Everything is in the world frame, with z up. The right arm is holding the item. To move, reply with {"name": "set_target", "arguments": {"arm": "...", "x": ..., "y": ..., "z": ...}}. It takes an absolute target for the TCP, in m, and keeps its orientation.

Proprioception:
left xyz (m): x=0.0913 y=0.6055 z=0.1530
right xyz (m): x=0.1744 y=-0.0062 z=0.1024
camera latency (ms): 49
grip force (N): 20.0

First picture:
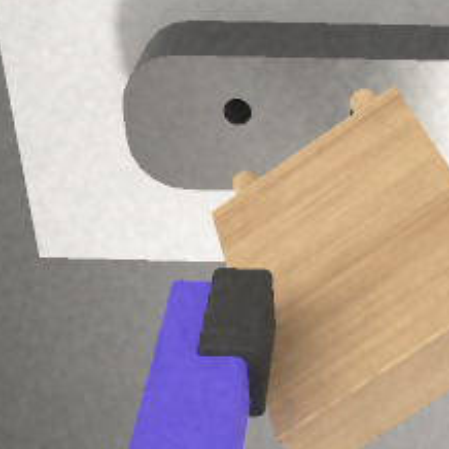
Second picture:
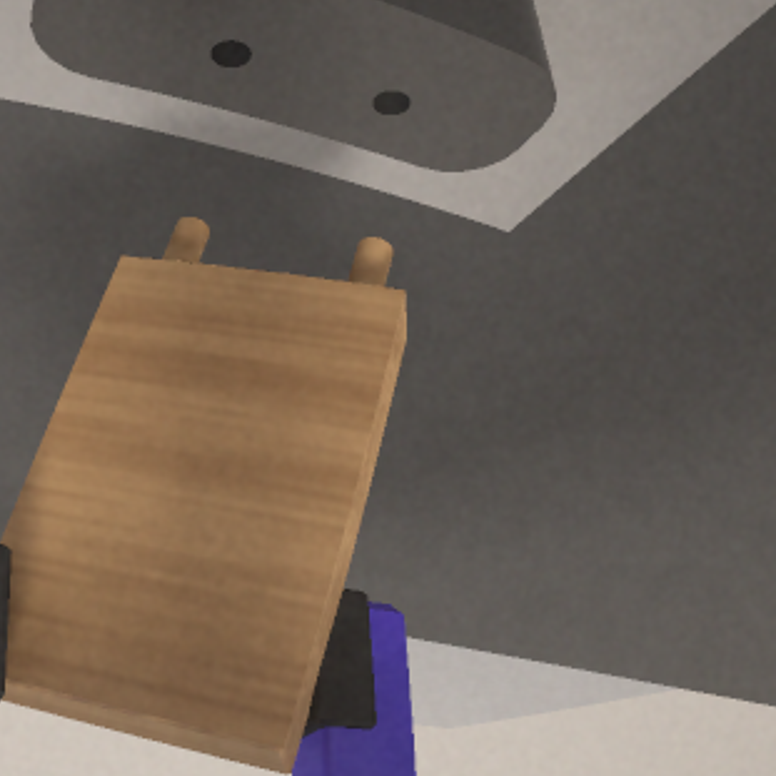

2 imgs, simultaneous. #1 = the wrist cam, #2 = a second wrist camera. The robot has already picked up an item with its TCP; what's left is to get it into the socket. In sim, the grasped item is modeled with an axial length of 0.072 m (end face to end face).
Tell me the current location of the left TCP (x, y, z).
x=0.0913 y=0.6055 z=0.1530
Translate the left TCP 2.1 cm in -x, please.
{"name": "set_target", "arguments": {"arm": "left", "x": 0.0703, "y": 0.6055, "z": 0.1530}}
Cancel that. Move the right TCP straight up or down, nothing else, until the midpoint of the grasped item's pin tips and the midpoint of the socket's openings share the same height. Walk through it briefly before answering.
Now at x=0.1744 y=-0.0062 z=0.1024
Move by x=0.0000 y=0.0000 z=-0.0261
x: 0.1744 + 0.0000 = 0.1744
y: -0.0062 + 0.0000 = -0.0062
z: 0.1024 - 0.0261 = 0.0763
Answer: {"name": "set_target", "arguments": {"arm": "right", "x": 0.1744, "y": -0.0062, "z": 0.0763}}
